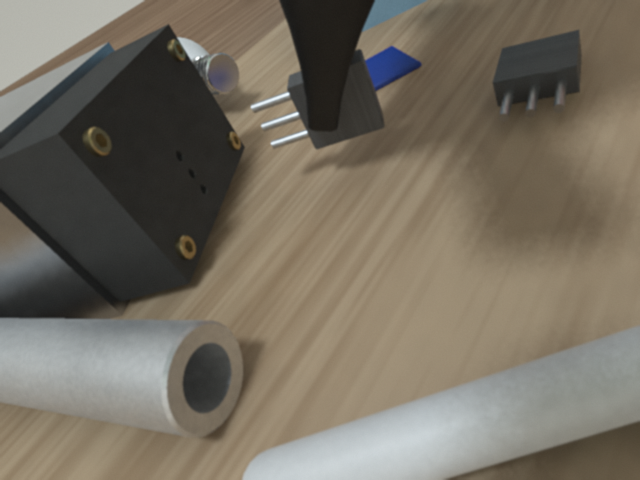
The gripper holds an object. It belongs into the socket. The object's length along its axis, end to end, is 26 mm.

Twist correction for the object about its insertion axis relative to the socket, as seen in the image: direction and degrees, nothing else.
clockwise 4°

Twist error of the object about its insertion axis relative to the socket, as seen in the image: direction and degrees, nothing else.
counterclockwise 4°

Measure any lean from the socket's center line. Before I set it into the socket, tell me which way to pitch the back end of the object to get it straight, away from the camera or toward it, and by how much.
Toward the camera by 4°

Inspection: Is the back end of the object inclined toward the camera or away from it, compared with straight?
The back end is inclined 4° away from the camera.

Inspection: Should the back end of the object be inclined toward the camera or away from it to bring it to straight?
The back end should be inclined 4° toward the camera.

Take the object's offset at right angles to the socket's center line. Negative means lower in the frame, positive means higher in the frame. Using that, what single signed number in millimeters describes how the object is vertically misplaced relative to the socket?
+4.2 mm

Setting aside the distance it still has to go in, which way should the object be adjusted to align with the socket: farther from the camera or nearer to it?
Nearer
